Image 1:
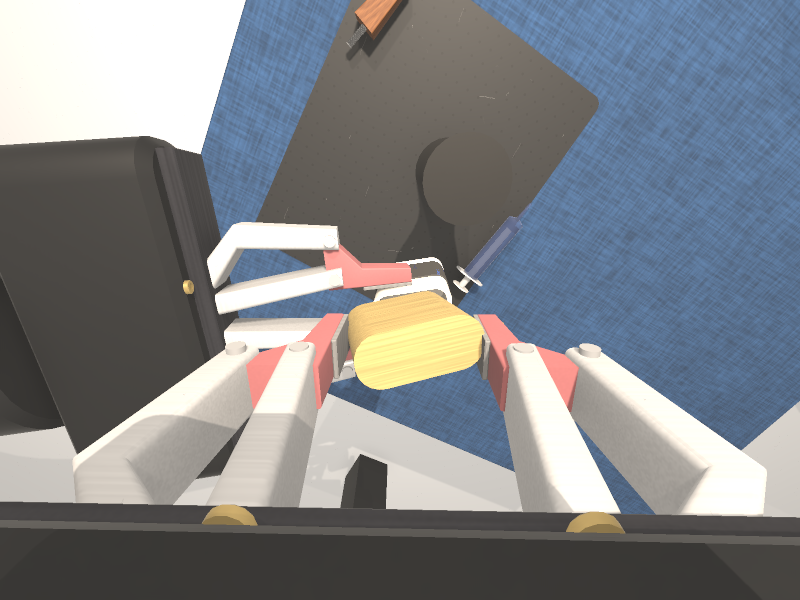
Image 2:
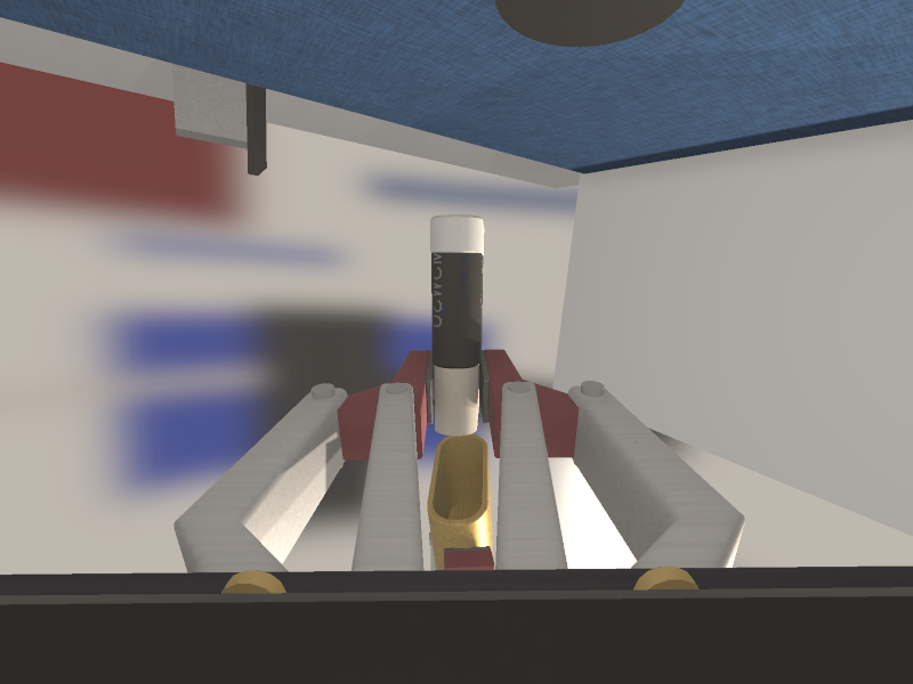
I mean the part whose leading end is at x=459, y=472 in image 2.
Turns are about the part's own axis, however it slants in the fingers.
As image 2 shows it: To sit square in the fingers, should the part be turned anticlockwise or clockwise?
anticlockwise
